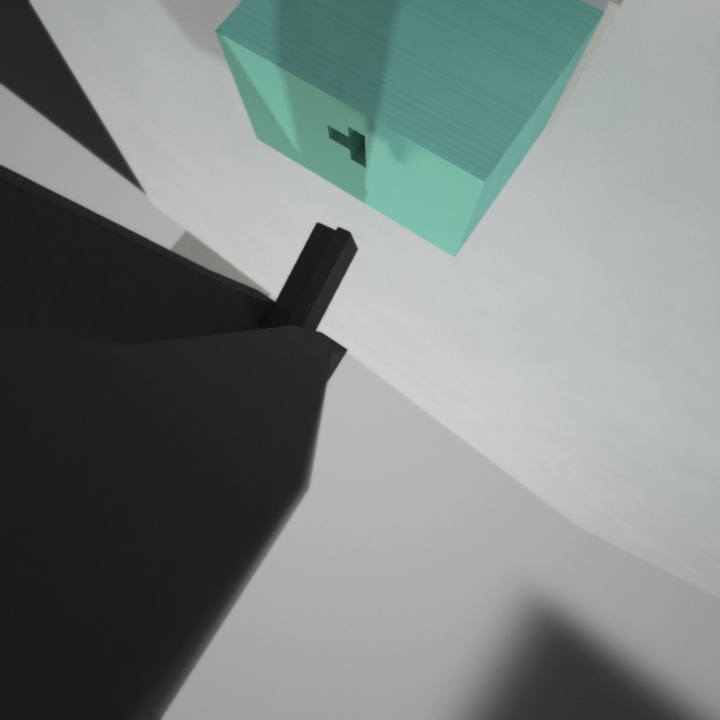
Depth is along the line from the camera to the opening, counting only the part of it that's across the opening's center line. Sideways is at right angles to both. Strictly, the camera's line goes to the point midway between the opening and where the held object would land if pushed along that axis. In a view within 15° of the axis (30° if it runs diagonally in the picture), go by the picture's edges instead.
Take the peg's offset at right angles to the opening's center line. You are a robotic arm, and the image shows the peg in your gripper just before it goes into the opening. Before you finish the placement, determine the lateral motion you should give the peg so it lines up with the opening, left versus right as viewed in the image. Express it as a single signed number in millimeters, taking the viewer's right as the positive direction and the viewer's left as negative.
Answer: -10.0 mm
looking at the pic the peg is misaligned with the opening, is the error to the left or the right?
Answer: to the right
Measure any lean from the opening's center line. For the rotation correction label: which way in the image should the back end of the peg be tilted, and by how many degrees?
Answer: Left, 10°
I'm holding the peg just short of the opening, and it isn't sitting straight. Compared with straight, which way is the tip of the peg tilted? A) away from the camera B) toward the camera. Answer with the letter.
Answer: B
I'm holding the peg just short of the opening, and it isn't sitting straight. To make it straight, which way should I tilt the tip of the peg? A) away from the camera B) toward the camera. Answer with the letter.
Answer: A
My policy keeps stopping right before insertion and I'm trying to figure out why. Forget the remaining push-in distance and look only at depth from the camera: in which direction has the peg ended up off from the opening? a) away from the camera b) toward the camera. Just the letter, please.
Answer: b
